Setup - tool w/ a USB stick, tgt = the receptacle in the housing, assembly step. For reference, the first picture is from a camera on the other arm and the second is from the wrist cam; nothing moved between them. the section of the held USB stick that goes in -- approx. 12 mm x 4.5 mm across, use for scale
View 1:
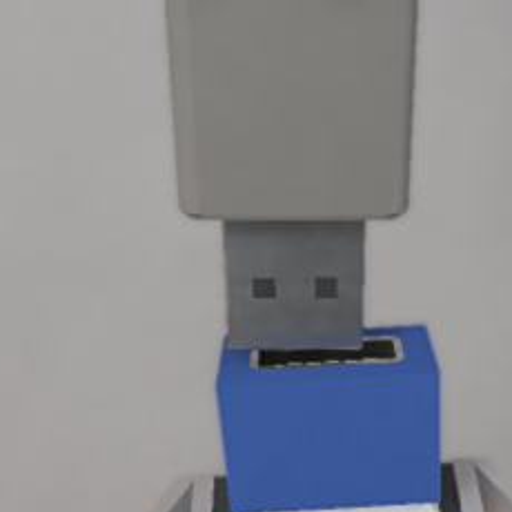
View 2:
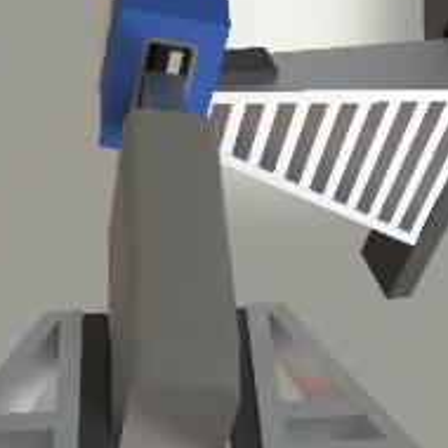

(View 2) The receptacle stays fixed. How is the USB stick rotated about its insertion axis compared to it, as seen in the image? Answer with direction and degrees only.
counterclockwise 2 degrees
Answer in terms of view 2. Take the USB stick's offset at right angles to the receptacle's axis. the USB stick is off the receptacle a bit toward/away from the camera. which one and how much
away, 2.7 mm
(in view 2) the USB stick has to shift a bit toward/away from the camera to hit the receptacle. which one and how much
toward, 2.7 mm
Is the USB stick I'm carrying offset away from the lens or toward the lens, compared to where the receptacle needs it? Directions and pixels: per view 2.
It's offset away from the lens.
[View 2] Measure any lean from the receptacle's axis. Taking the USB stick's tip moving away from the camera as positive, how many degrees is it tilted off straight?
4°
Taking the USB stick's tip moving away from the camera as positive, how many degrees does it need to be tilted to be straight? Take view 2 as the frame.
-4°
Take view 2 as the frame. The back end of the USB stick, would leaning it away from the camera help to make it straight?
Yes
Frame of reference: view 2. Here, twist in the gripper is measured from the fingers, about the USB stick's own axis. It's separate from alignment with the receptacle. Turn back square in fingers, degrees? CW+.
-10°
